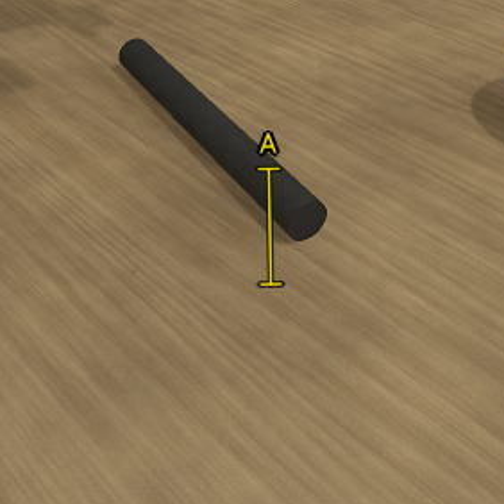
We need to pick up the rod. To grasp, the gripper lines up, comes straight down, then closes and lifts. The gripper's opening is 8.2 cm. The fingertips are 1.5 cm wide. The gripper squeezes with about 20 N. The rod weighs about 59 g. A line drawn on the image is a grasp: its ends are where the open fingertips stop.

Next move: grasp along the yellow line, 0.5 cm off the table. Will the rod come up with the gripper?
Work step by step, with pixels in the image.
Open fingertips: (268, 168) and (270, 284)
Way in: a finger hits the rod at (253, 143).
Answer: No
